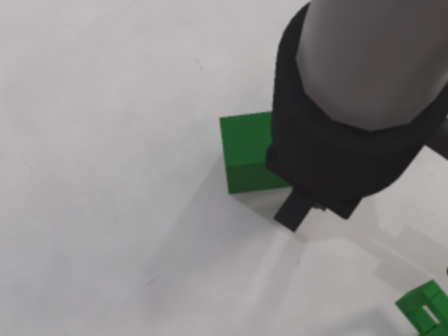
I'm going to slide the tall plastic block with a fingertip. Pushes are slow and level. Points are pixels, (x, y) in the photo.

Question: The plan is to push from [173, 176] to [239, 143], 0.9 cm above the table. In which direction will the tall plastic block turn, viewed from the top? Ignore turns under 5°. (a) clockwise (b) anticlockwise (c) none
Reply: a
